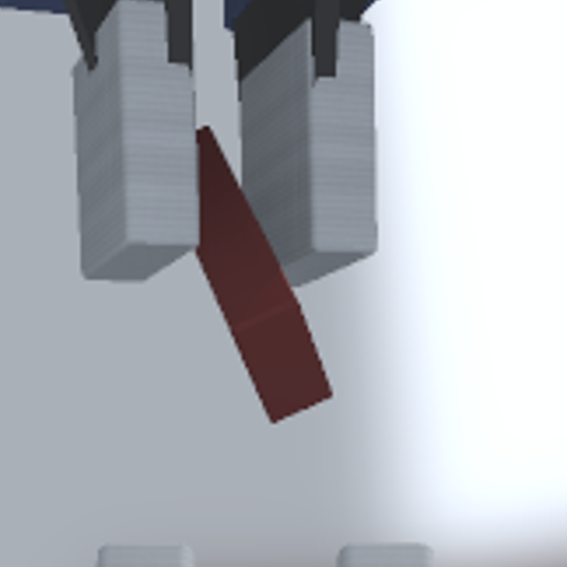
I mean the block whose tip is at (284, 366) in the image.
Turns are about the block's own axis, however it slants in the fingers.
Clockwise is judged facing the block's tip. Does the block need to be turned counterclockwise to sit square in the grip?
no
